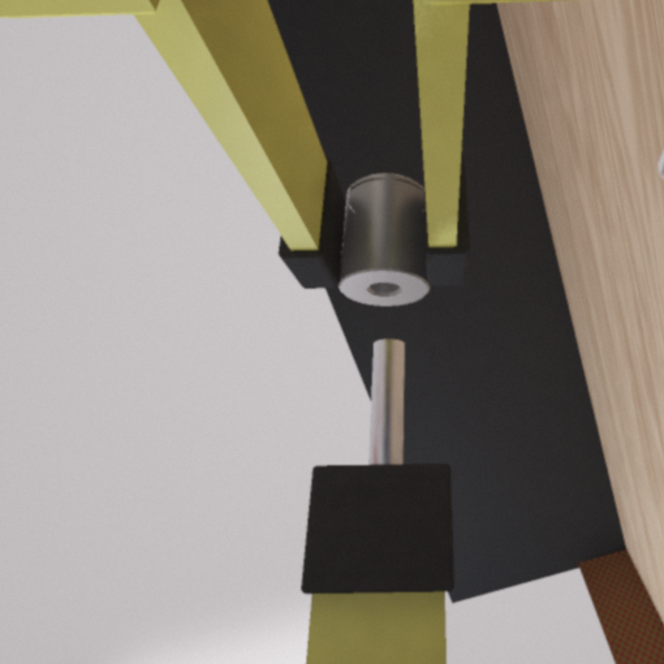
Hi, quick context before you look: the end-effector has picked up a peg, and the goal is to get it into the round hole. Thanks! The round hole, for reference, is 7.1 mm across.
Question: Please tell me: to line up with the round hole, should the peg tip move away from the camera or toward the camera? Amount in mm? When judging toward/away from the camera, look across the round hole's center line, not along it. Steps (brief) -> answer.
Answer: Tip at (389, 343), round hole at (384, 289)
Gap along the axis ≈ 13.3 mm
Pushed straight in, it lands at (390, 289)
Its miss has a component of 0.4 px toward the camera
Scale that way ≈ 1.67 px/mm
Offset = 0.4 / 1.67 = 0.2 mm
Answer: 0.2 mm away
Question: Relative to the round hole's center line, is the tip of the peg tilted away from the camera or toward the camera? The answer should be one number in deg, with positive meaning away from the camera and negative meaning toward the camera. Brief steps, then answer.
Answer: If it were straight, the peg would be seen about 73° from end-on
It's seen about 73° from end-on
Its back end leans 73 - 73 = 0°
Answer: 0
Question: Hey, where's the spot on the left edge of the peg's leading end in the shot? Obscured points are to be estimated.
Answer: (373, 343)
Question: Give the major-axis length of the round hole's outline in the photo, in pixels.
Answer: 30
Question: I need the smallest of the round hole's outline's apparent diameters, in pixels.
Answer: 12
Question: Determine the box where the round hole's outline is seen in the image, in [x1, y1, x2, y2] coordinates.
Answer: [369, 283, 399, 295]
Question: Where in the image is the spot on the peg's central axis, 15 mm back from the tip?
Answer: (387, 413)
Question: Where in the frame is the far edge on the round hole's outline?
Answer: (384, 295)
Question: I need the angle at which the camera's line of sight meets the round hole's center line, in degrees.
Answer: 67
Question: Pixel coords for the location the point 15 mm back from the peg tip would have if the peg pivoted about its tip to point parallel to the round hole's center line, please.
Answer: (387, 413)
